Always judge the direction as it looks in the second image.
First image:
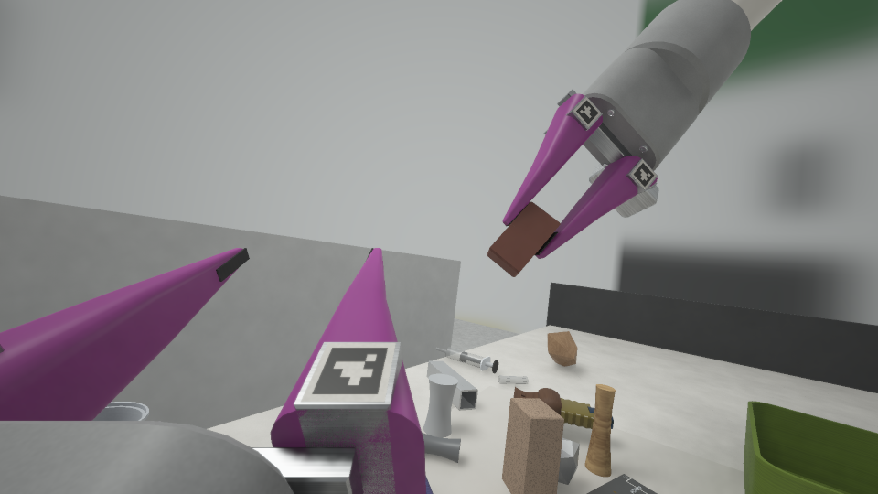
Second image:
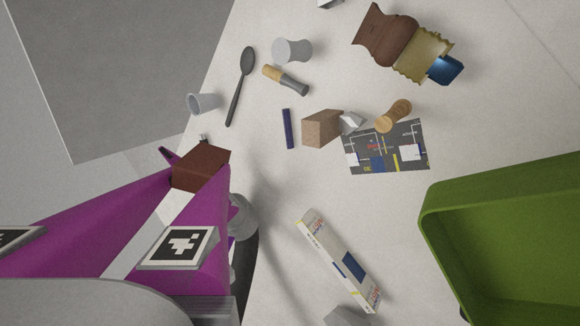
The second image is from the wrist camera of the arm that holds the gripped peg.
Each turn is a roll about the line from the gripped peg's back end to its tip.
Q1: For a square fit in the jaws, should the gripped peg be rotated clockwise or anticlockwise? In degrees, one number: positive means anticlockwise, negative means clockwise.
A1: 19
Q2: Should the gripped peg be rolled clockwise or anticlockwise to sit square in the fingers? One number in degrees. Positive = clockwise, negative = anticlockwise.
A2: -19
